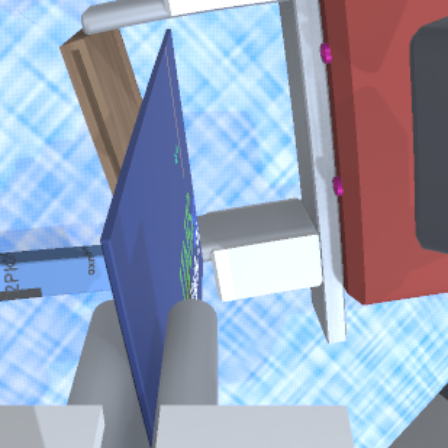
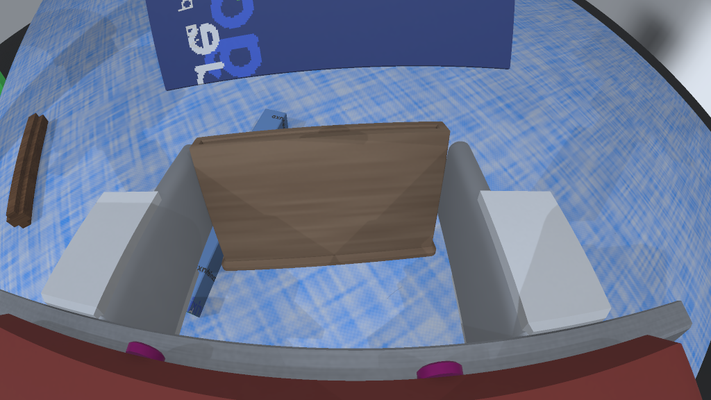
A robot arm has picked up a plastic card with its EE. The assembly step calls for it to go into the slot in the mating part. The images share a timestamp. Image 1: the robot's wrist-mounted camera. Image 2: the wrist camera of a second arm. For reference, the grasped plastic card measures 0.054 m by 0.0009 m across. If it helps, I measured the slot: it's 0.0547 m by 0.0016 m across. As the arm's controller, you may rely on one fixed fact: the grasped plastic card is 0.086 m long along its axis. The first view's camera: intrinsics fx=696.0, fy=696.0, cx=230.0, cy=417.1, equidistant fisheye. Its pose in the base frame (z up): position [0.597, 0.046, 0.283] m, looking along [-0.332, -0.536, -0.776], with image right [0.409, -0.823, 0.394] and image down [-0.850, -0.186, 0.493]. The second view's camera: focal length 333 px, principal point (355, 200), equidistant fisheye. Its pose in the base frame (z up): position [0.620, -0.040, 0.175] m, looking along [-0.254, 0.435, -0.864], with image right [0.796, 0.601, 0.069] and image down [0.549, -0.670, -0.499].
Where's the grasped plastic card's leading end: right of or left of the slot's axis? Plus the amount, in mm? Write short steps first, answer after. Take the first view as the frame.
Tip at (185, 152), slot at (111, 156)
Gap along the axis ≈ 18.8 mm
Pushed straight in, it lands at (190, 126)
Its miss has a component of 66.3 px right
Scale that way ≈ 4.23 px/mm
Offset = 66.3 / 4.23 = 15.7 mm
Answer: right, 15.7 mm
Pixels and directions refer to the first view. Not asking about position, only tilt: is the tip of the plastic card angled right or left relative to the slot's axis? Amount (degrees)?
left, 1°
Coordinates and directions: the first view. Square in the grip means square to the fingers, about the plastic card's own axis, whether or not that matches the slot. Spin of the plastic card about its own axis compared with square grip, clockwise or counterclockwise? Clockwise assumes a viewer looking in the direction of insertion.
counterclockwise
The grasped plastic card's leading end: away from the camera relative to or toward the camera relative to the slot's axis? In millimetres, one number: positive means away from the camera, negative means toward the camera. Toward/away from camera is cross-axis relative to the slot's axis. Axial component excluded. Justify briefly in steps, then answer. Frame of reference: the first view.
The first view: tip at (185, 152), slot at (111, 156)
The second view: tip at (325, 69), slot at (318, 131)
Let g be the gap along the axis, d the offset away from the first view's camera, and s the offset to the right in the first view
s ≈ 15.7 mm
In the first view it looks -6.8 mm out along the axis: 0.36 g + 0.92 d - 0.12 s = -6.8
In the second view it looks 9.0 mm out along the axis: 0.91 g + 0.23 d - 0.34 s = 9.0
Solving: g = 19.0 mm, d = -12.8 mm
Answer: -12.8
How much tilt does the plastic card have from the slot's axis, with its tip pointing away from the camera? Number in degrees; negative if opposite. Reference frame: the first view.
-3
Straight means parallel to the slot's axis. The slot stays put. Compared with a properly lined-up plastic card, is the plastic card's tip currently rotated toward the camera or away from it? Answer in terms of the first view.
The tip is rotated 3° toward the camera.
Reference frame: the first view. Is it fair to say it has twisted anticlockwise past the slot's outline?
No
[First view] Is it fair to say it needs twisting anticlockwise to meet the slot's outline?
Yes
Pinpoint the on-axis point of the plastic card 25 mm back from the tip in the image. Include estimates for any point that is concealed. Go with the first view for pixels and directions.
(180, 204)
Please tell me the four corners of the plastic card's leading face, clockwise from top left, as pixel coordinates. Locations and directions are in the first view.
(167, 35), (171, 35), (202, 255), (198, 256)
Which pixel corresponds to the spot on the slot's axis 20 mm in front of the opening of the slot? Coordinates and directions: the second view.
(313, 41)
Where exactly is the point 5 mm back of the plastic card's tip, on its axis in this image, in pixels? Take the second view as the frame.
(322, 35)
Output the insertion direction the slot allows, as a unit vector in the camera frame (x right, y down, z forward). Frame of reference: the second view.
[0.01, 0.81, 0.59]
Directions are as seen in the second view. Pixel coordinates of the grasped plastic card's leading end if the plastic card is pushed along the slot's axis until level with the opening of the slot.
(331, 179)
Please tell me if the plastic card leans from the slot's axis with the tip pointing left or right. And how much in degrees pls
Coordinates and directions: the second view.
right, 3°
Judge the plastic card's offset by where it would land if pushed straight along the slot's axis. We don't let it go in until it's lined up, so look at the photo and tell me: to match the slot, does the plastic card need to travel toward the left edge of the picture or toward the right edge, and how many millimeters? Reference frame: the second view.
Toward the left edge, 1.9 mm
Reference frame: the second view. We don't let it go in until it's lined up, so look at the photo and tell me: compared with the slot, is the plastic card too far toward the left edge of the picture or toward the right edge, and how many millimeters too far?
Toward the right edge, 1.9 mm
